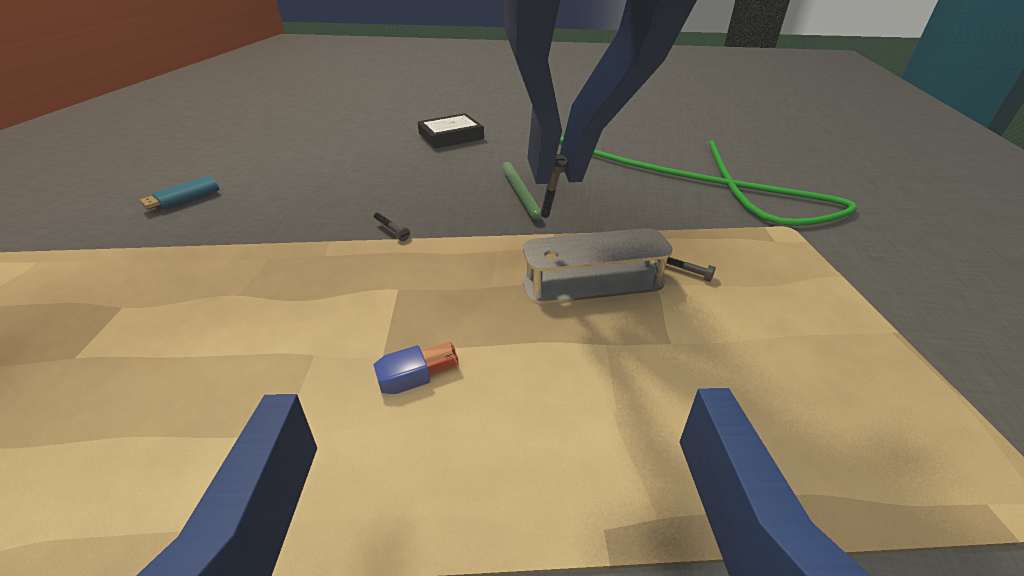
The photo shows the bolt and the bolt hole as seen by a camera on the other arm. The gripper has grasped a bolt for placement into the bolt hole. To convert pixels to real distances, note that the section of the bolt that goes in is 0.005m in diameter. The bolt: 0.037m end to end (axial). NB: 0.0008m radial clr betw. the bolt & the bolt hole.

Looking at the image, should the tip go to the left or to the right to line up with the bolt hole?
Right

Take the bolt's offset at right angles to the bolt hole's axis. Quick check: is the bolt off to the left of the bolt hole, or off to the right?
It's off to the left.

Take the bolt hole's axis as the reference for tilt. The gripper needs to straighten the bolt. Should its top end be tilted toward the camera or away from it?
away

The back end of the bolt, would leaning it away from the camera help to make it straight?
Yes

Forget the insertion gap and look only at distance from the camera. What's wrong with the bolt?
Too far from the camera.

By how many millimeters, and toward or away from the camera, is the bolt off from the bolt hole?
3.4 mm away from the camera.

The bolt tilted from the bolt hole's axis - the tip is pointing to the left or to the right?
Left

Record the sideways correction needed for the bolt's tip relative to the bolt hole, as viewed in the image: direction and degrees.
Right, 9°

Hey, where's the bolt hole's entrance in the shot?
[551, 254]

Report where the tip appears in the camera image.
[544, 214]

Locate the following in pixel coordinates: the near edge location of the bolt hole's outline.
[551, 257]

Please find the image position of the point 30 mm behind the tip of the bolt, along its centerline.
[555, 170]

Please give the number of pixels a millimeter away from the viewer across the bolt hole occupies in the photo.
1.0

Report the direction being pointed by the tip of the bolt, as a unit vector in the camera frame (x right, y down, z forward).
[-0.12, 0.58, 0.81]

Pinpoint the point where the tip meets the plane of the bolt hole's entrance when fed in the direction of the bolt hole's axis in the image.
[543, 250]

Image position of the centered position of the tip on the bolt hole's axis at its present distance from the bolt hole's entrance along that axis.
[553, 218]
